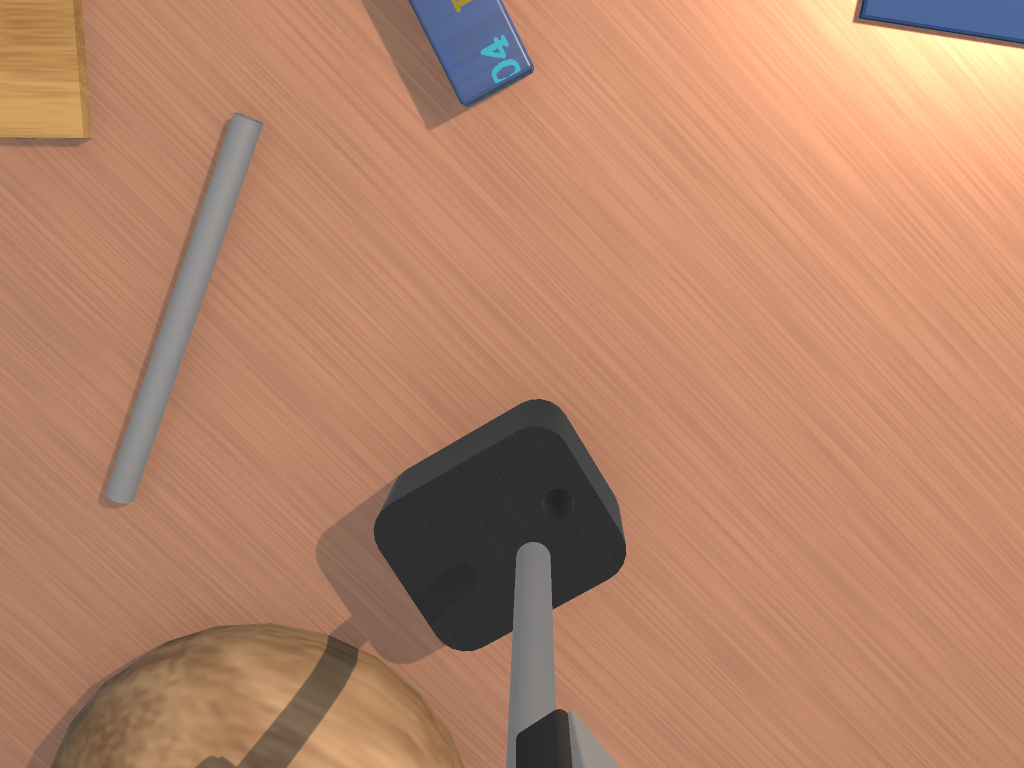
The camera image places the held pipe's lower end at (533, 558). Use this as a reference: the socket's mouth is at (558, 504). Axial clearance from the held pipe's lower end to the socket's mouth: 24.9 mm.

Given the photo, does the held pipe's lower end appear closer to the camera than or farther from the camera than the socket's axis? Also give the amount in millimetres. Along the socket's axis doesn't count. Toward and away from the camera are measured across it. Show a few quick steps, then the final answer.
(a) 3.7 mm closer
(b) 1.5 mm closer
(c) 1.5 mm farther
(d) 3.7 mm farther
Tip at (533, 558), socket at (558, 504)
Gap along the axis ≈ 24.9 mm
Pushed straight in, it lands at (535, 518)
Its miss has a component of 14.9 px farther from the camera
Scale that way ≈ 3.98 px/mm
Offset = 14.9 / 3.98 = 3.7 mm
Answer: d
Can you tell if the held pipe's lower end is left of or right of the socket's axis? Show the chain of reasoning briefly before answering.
Tip at (533, 558), socket at (558, 504)
Gap along the axis ≈ 24.9 mm
Pushed straight in, it lands at (535, 518)
Its miss has a component of 22.2 px left
Scale that way ≈ 4.19 px/mm
Offset = 22.2 / 4.19 = 5.3 mm
Answer: left
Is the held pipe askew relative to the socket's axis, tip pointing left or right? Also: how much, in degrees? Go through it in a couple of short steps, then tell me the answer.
Tip at (533, 558)
50 mm back along its center line: (532, 672)
If it were straight, that would be at (526, 671)
The difference has a component of 5.9 px right
At about 5.96 px/mm, that's 5.9 / 5.96 = 1.0 mm
Its rear end leans asin(1.0 / 50) = 1° that way, so its tip points left
Answer: 1° left
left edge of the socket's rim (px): (541, 503)
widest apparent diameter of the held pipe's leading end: 34 px
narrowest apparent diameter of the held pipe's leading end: 32 px
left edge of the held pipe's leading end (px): (516, 557)
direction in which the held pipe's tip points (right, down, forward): [0.02, -0.22, 0.98]
